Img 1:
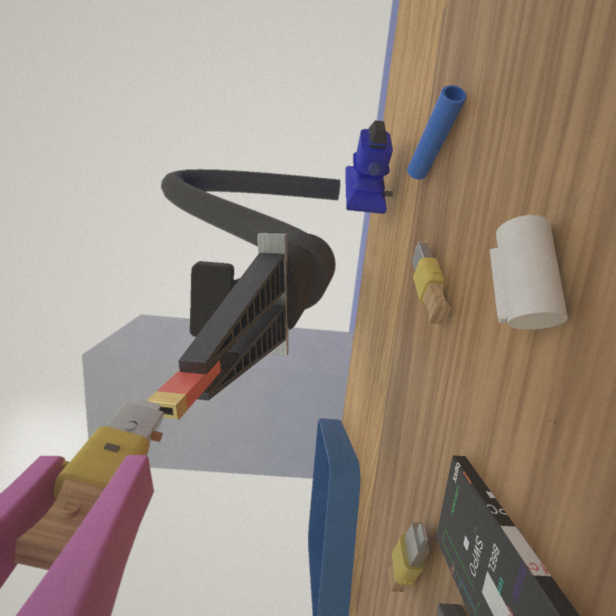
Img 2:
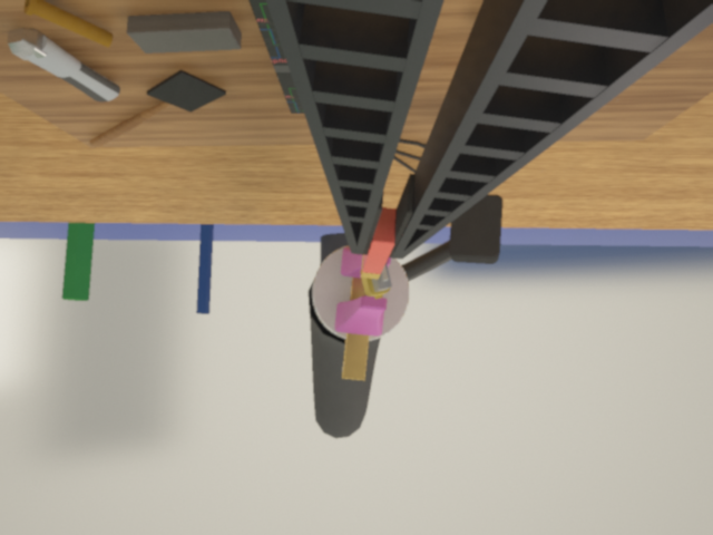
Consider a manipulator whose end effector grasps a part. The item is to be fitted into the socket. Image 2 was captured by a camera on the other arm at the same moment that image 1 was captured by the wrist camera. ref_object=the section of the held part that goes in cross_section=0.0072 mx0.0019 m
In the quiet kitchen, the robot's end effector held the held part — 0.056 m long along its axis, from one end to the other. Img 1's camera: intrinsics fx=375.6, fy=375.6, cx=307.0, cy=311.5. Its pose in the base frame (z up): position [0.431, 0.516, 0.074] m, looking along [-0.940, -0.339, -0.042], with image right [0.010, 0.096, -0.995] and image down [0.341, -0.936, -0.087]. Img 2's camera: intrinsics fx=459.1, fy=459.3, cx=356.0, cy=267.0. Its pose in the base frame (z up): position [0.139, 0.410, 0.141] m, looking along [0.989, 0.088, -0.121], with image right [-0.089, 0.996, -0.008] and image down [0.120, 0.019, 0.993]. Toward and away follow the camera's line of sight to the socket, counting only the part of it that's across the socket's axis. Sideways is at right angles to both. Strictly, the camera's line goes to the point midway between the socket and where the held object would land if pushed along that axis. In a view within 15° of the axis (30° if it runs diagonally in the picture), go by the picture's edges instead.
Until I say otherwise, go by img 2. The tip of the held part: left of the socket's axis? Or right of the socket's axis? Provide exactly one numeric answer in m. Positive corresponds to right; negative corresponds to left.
0.0061
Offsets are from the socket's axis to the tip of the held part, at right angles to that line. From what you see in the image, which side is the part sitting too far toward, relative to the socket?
The right
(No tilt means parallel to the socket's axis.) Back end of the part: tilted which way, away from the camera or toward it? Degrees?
Away from the camera, 10°
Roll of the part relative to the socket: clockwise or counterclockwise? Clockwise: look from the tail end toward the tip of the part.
clockwise
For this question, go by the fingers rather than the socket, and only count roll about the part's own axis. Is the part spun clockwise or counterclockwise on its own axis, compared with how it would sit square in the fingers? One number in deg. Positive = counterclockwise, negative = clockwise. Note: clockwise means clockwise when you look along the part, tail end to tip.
-19
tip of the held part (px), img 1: (150, 403)
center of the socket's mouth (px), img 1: (162, 410)
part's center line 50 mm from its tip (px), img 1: (60, 532)
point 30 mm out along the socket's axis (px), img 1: (105, 468)
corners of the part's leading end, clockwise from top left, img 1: (140, 398), (161, 404), (159, 408), (139, 402)
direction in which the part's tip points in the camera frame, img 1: [0.00, -0.33, 0.94]
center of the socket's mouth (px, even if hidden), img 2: (370, 263)
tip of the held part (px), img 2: (384, 271)
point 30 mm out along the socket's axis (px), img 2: (362, 285)
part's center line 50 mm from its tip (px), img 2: (370, 282)
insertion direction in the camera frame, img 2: [0.09, -0.31, -0.95]
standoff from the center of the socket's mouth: 0.0055 m
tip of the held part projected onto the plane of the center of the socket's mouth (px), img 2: (386, 267)
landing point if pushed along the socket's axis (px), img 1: (158, 395)
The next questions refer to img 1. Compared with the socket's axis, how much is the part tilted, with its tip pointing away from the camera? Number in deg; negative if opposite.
7
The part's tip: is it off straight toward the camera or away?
Away, by 7°.
